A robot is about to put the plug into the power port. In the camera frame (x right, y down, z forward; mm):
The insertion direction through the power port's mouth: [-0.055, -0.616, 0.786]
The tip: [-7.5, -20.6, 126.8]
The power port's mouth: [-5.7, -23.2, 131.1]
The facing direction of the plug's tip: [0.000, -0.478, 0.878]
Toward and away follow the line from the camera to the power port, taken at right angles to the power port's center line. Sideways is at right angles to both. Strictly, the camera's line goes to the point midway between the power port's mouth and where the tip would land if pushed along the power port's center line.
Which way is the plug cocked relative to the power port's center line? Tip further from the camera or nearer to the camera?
further

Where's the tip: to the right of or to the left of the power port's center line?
left

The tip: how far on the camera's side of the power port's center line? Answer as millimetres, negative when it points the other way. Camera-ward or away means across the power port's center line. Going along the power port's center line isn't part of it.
0.6

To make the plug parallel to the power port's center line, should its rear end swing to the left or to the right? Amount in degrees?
right, 3 degrees
